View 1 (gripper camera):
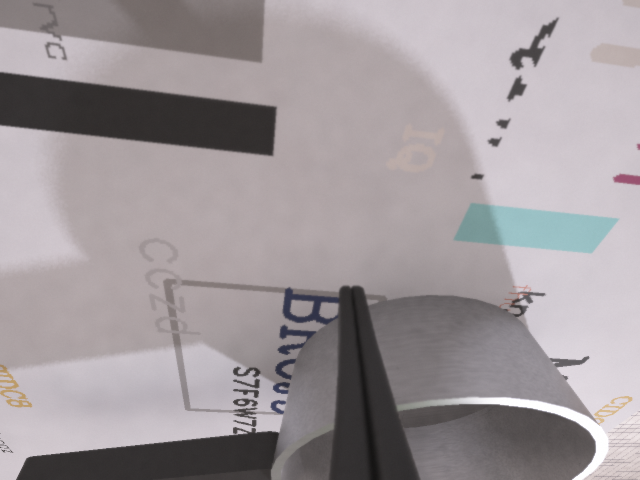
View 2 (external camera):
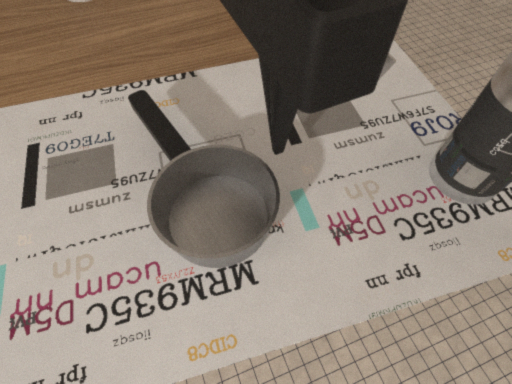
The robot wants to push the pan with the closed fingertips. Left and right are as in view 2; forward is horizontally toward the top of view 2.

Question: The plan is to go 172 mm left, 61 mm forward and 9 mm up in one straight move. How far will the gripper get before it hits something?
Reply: About 120 mm
